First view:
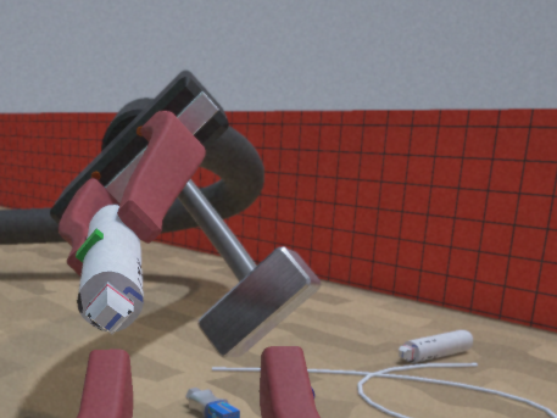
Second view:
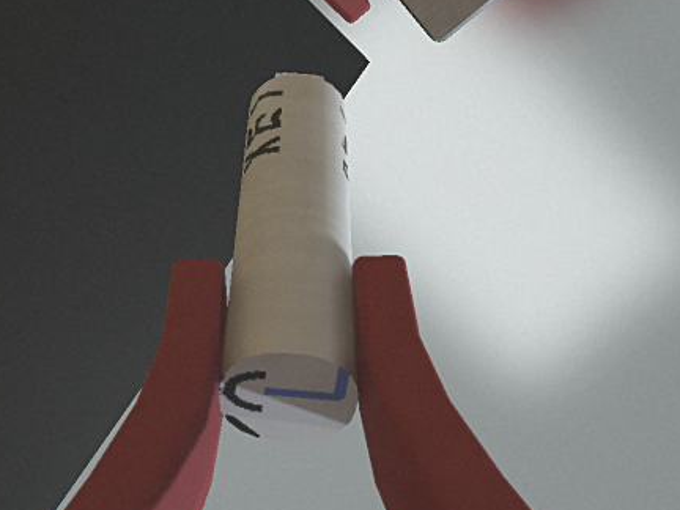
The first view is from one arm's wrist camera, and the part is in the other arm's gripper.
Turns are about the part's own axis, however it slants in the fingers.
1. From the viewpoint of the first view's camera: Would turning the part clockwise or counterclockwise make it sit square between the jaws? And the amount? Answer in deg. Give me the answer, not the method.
Clockwise, 6 degrees
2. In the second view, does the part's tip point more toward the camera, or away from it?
Away
